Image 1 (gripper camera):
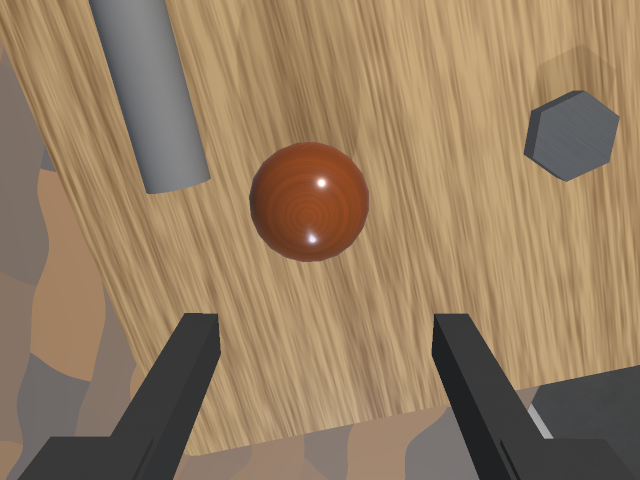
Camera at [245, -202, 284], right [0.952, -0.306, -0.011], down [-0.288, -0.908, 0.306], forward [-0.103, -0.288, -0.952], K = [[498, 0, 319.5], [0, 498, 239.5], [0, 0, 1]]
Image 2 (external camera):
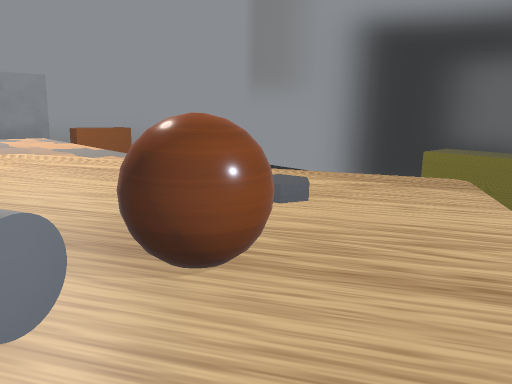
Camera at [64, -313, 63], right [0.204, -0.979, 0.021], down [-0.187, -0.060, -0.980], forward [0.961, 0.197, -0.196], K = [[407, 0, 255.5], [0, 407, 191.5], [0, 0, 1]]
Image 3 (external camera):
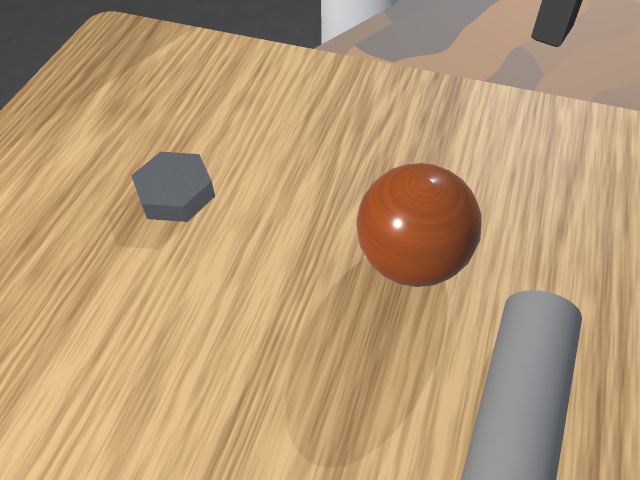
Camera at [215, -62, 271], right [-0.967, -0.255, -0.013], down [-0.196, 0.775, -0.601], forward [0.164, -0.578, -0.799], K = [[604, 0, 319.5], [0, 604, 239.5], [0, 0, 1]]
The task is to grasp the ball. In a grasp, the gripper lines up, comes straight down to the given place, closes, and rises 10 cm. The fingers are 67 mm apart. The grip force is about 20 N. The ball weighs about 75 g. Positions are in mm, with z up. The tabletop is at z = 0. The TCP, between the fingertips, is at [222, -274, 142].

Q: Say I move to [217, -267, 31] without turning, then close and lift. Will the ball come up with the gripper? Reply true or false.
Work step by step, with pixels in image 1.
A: Open fingertips: [248, 220] and [375, 220]
Their height above the table: 31 mm
Way in: clear.
The fingers overlap it by 31 mm from their tips.
Width at the pads: 61 mm
Once gripped, the pads press on it about 10° from head-on.
Weight: about 75 g
Center of mass: [309, 202], 10 mm horizontally from the middle of where it's gripped
The pads can hold that.
Answer: true

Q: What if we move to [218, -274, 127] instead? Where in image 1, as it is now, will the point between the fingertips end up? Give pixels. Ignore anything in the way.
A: [313, 314]

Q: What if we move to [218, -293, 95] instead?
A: [329, 319]

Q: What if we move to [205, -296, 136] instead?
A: [297, 388]

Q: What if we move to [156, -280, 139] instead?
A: [145, 394]
